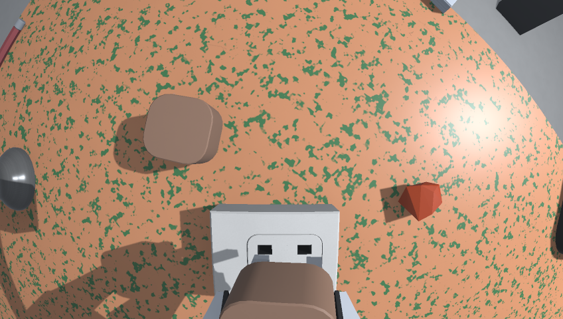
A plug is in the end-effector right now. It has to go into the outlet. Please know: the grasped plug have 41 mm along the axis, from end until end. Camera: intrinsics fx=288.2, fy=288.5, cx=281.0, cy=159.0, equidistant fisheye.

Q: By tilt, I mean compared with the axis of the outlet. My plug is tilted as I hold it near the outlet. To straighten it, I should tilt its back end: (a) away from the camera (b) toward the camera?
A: b
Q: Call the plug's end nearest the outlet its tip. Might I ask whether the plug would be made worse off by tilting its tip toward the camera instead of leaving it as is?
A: Yes
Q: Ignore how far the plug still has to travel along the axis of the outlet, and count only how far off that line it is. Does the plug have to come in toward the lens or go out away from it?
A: out
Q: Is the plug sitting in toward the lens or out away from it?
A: in
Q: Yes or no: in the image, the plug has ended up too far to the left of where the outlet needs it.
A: No
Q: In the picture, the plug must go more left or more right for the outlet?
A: More left
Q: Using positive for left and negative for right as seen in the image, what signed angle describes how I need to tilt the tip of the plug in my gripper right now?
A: 6°
